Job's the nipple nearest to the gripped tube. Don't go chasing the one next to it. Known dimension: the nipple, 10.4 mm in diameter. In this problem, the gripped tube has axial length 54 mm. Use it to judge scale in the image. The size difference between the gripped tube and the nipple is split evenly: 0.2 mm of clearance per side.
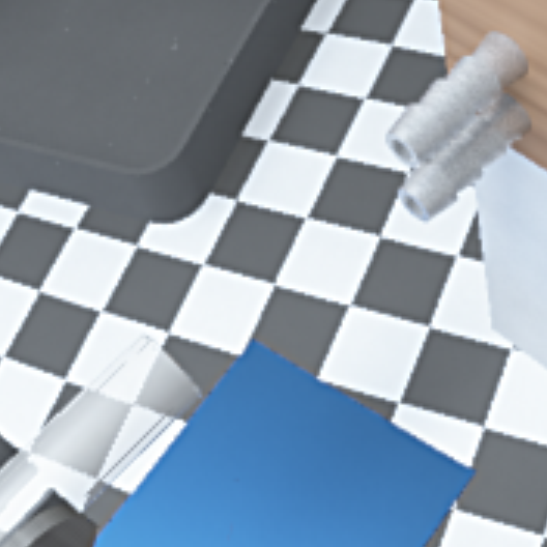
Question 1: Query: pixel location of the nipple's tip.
(401, 151)
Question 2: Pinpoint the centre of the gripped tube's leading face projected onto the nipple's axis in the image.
(173, 366)
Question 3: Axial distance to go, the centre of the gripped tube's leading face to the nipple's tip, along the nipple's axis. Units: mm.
54 mm
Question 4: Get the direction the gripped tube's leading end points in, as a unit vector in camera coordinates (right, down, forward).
[0.67, -0.66, 0.33]
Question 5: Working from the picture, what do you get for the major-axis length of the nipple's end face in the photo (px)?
46 px
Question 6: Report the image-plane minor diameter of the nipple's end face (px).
17 px
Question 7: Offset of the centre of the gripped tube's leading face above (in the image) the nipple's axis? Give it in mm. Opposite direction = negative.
0
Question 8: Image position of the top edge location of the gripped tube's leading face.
(143, 333)
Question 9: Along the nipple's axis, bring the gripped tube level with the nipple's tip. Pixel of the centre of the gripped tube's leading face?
(402, 147)
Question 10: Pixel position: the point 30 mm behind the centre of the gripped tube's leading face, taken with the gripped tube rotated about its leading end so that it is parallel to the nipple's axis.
(38, 493)
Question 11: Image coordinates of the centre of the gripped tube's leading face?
(172, 364)
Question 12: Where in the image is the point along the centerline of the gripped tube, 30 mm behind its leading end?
(38, 493)
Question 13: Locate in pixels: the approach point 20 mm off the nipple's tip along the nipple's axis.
(321, 226)
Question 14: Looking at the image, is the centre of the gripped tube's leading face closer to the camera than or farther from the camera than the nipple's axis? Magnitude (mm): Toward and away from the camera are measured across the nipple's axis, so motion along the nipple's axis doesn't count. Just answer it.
Closer, 2 mm
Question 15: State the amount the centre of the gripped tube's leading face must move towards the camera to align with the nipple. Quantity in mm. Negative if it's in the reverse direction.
-2
